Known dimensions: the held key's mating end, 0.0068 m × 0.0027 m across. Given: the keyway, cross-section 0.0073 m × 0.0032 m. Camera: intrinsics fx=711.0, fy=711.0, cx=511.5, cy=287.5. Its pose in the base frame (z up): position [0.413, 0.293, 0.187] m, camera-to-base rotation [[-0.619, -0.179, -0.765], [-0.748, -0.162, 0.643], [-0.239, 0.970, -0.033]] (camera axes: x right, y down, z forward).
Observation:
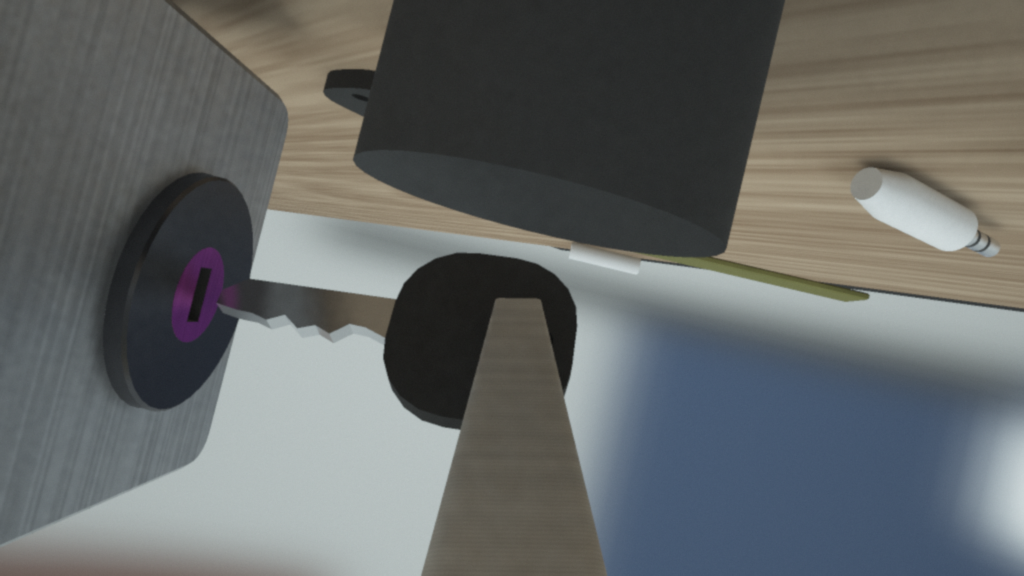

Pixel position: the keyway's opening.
x=199, y=294
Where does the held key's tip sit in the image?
x=222, y=301
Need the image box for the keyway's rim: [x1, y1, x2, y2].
[186, 266, 211, 321]
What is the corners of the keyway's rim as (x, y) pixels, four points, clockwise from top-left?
x=200, y=266, x=211, y=268, x=197, y=321, x=186, y=321
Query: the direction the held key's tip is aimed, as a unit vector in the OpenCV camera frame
[-0.99, -0.14, 0.07]
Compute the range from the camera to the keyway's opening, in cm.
10.2 cm
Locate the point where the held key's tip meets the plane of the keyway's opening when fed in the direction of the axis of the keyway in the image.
x=209, y=298
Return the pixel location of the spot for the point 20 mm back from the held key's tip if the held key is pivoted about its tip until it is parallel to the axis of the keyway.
x=365, y=337
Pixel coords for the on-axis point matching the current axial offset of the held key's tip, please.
x=213, y=298
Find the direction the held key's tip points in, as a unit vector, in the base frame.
[0.58, 0.81, 0.10]
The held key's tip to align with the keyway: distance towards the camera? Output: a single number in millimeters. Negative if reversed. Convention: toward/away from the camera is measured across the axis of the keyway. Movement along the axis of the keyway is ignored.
3.1
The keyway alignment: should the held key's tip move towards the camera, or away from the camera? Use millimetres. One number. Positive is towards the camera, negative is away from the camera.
3.1
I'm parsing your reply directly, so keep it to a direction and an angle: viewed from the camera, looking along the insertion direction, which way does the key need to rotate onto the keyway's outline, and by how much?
counterclockwise 29°
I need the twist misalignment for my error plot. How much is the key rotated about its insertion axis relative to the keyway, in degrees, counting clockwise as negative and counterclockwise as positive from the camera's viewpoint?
-29°
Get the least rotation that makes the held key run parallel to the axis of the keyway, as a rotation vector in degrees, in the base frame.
[-5, 4, -2]
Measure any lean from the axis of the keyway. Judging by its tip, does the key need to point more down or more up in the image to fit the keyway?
up
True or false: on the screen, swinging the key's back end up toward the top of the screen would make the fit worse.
True
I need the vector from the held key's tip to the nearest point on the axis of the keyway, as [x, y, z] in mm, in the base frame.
[2.4, -1.9, -0.4]
